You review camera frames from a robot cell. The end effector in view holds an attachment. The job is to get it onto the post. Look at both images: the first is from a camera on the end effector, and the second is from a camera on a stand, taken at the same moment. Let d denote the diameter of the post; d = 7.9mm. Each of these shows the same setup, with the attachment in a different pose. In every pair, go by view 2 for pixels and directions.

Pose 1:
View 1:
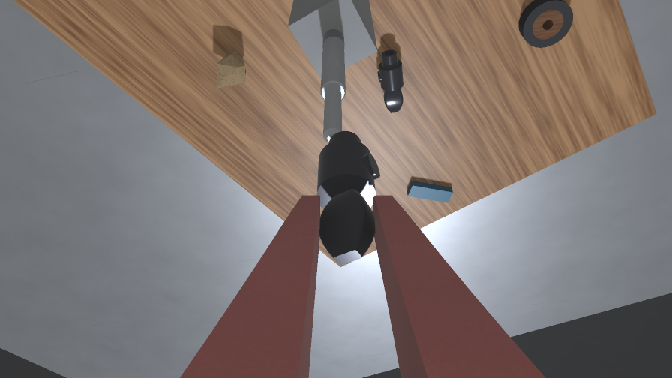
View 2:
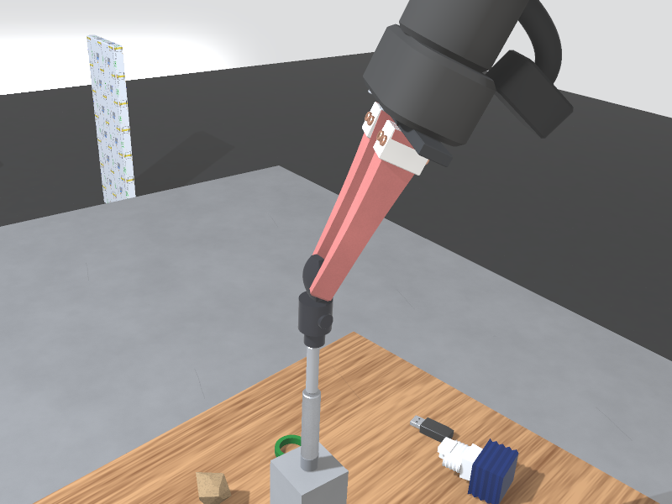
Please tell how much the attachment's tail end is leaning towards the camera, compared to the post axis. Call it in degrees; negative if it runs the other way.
0

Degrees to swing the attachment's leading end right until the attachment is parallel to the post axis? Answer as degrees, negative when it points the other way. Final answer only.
0

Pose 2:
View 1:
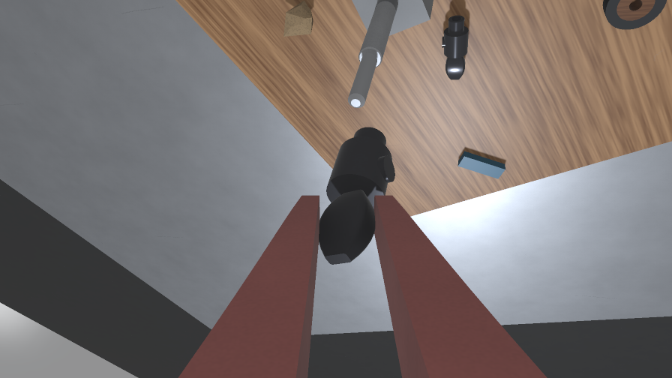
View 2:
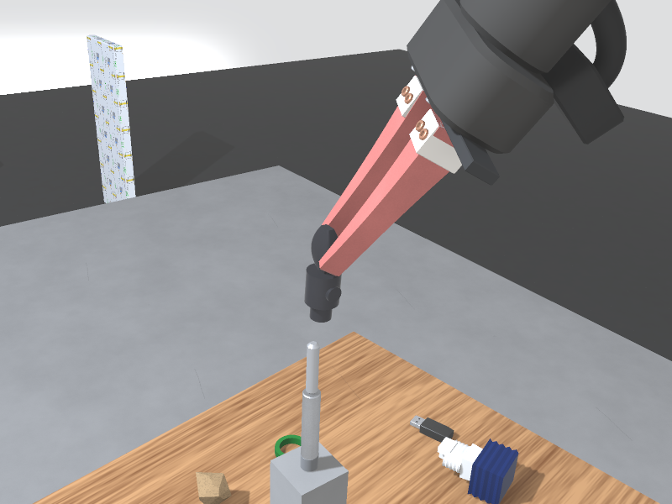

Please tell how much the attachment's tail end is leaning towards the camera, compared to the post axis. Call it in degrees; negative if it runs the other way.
0

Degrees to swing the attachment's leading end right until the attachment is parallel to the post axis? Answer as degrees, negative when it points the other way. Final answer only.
2

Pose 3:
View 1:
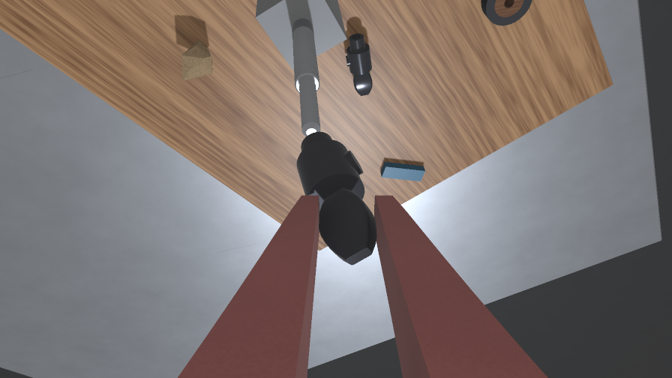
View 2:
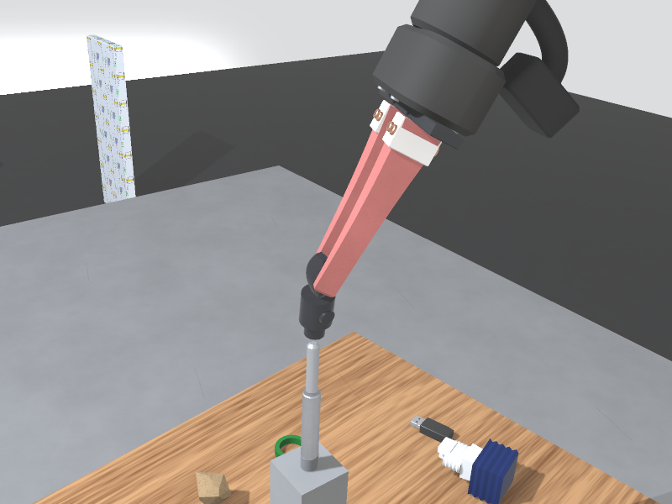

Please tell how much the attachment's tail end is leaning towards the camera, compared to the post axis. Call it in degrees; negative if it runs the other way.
9

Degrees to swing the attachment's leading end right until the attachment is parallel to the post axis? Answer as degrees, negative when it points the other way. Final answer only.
3

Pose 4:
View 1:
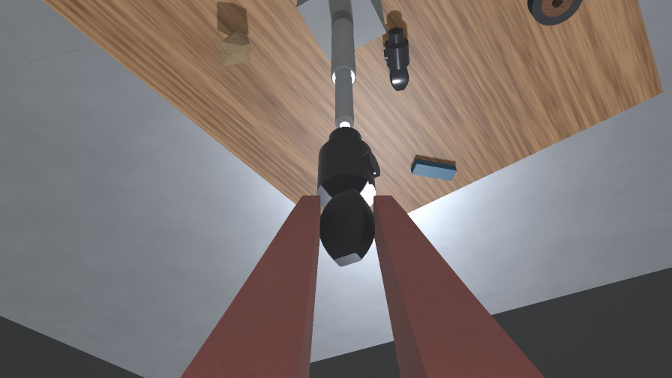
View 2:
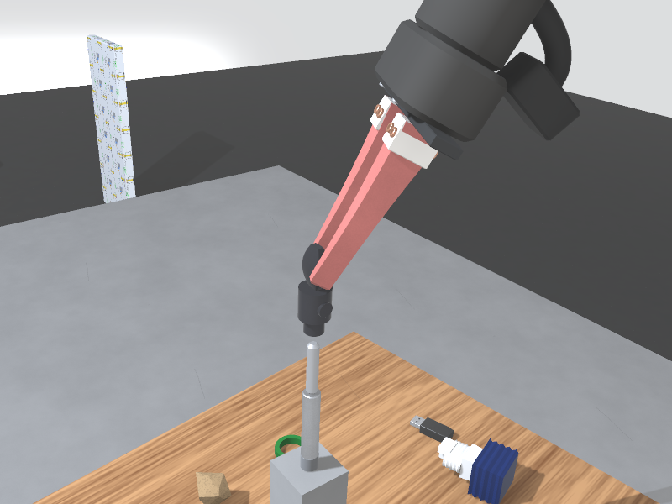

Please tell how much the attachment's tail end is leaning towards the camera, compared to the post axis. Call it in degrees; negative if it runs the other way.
0

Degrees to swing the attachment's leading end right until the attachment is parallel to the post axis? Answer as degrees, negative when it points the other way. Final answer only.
0
